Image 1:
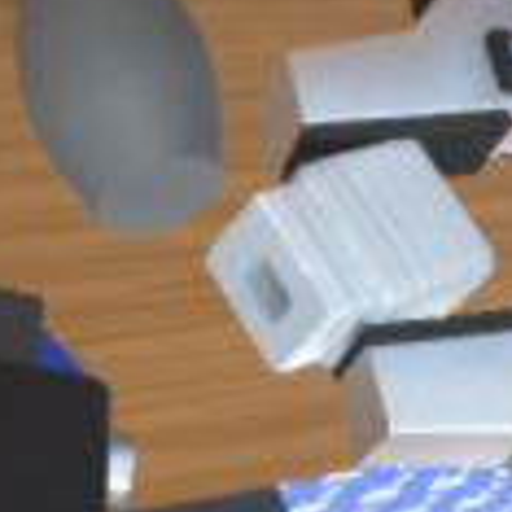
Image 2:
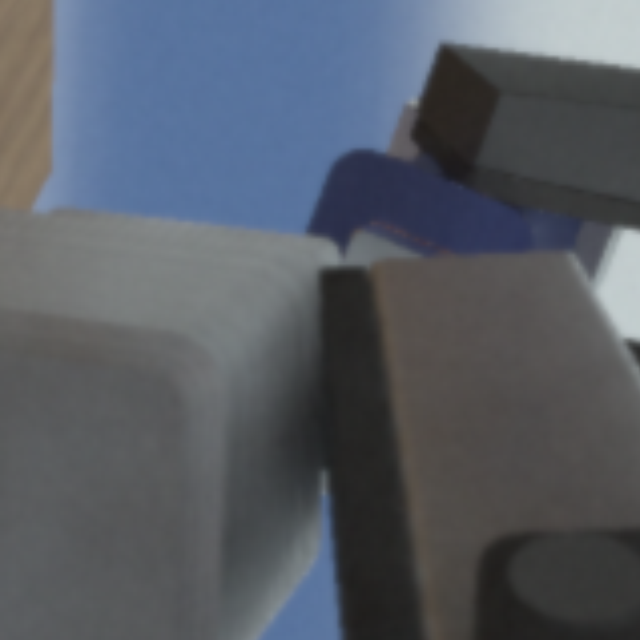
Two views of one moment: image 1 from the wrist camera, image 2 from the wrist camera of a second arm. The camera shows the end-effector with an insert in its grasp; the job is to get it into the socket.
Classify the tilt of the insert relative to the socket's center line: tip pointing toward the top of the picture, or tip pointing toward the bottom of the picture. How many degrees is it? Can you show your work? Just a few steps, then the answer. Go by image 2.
Tip at [393, 278]
30 mm back along its center line: [470, 221]
If it were straight, that would be at [490, 177]
The difference has a component of 45.1 px toward the bottom of the picture
At about 13.87 px/mm, that's 45.1 / 13.87 = 3.3 mm
Its tail end leans asin(3.3 / 30) = 6° that way, so its tip points toward the top of the picture
Answer: 6° up

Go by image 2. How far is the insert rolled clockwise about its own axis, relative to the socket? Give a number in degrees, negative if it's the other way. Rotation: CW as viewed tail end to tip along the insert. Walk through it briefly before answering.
Across its tip, its midline runs from [342, 255] to [444, 300]
Matched to the socket, that would run from [339, 271] to [447, 284]
So it's rolled about 17° counterclockwise
Answer: -17

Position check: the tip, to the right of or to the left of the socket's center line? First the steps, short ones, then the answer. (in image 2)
Tip at [393, 278], socket at [187, 346]
Gap along the axis ≈ 26.8 mm
Pushed straight in, it lands at [262, 413]
Its miss has a component of 75.5 px right
Scale that way ≈ 19.91 px/mm
Offset = 75.5 / 19.91 = 3.8 mm
Answer: Right

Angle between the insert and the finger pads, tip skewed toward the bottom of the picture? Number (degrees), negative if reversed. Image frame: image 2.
-7

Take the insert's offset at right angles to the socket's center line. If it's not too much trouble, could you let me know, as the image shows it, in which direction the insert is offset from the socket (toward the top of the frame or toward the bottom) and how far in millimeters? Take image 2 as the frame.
Toward the bottom of the frame, 2.9 mm

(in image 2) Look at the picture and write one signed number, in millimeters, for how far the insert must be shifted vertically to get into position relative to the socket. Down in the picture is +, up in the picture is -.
-2.9 mm

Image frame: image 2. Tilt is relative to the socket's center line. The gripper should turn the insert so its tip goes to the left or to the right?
So the tip goes to the left.

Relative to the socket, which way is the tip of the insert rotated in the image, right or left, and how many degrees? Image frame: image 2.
Right, 3 degrees
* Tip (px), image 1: [82, 379]
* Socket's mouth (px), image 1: [264, 285]
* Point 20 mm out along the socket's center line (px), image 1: [109, 337]
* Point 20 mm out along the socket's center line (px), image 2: [300, 251]
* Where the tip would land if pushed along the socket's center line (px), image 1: [298, 303]

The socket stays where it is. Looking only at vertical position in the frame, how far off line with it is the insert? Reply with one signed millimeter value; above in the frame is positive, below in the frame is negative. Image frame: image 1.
-2.8 mm
